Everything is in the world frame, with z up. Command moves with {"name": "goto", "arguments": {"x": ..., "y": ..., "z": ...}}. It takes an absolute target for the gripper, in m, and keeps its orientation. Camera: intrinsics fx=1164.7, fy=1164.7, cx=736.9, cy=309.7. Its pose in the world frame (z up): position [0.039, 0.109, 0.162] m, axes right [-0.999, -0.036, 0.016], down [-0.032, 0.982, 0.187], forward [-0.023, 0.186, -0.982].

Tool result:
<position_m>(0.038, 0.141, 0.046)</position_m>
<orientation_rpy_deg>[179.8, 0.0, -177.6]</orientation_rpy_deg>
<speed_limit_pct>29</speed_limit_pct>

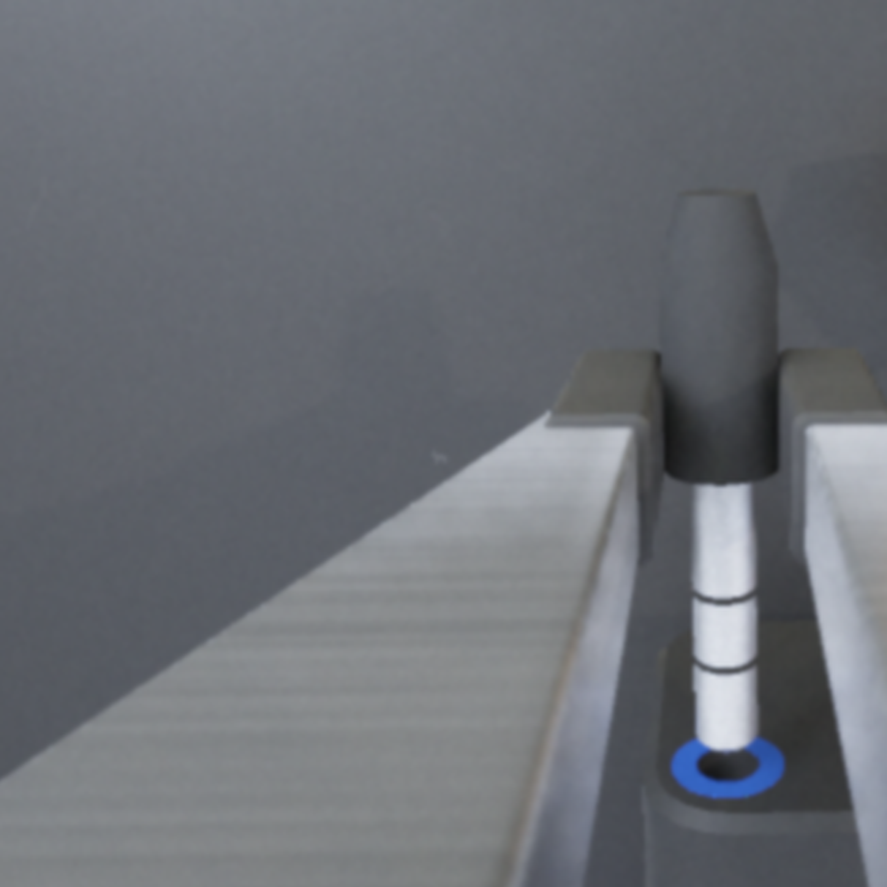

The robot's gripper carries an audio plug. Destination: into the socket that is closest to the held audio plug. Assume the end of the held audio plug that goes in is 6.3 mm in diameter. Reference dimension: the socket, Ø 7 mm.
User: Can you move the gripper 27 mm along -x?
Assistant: {"name": "goto", "arguments": {"x": 0.011, "y": 0.141, "z": 0.046}}
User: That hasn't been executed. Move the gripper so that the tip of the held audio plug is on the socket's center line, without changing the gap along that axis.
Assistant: {"name": "goto", "arguments": {"x": 0.038, "y": 0.141, "z": 0.044}}
